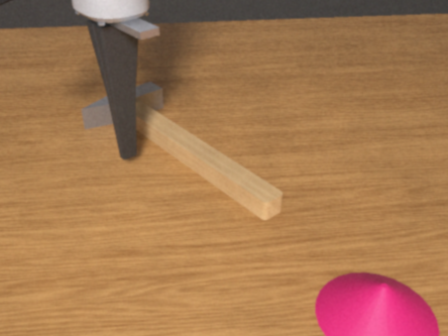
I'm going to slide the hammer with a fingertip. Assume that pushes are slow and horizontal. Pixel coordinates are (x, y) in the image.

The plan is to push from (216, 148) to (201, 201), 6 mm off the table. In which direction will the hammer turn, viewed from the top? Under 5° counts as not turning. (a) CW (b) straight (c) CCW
a
